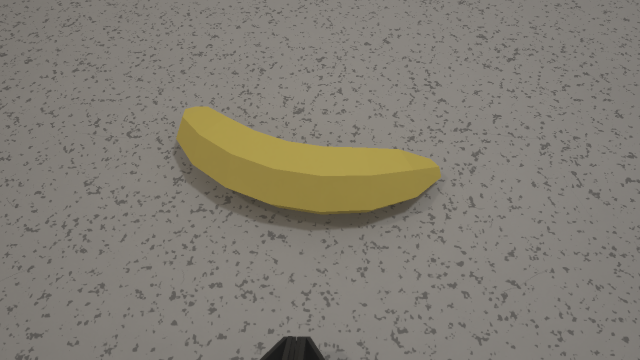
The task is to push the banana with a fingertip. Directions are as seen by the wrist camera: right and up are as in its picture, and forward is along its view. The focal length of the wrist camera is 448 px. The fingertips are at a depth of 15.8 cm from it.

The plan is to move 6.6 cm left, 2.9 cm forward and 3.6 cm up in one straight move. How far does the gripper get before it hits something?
All the way

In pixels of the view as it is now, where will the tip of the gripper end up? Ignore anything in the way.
(142, 243)

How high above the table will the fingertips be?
1.4 cm
